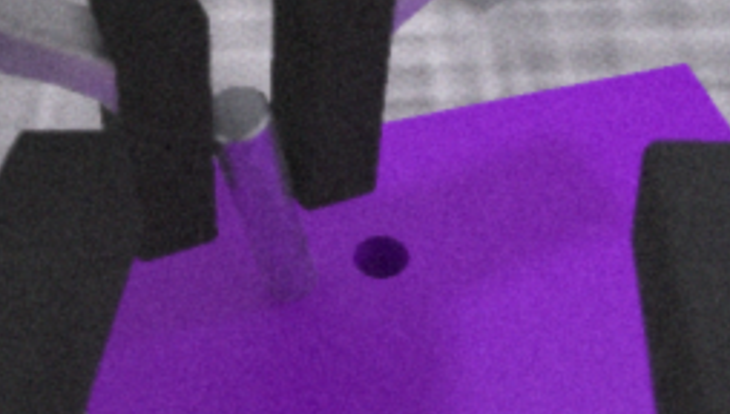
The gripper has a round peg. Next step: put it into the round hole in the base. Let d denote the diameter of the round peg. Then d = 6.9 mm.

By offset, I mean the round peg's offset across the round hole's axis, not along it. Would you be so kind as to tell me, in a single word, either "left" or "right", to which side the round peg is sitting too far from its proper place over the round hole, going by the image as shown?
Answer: left
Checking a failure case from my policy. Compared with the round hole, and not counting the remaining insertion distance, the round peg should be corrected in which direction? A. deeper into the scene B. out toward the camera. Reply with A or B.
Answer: A
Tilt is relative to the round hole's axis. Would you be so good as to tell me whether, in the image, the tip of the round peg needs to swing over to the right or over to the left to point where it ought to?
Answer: It needs to swing 5° over to the left.
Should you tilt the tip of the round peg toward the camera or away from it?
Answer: toward
